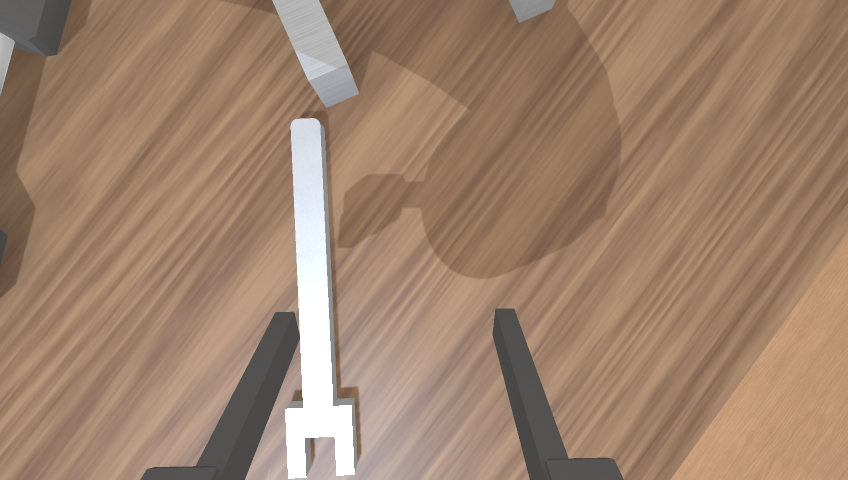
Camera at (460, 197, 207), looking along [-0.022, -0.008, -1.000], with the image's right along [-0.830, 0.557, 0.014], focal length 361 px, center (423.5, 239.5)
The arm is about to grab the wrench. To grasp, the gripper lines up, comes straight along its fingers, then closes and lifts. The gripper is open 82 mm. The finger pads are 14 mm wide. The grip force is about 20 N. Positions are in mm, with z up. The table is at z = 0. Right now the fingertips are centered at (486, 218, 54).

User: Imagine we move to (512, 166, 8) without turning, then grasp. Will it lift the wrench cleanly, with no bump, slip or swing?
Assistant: Yes.

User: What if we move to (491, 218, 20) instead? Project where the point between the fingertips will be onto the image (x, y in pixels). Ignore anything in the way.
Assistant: (392, 313)

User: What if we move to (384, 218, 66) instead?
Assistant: (609, 182)

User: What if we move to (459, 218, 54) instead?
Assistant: (448, 285)
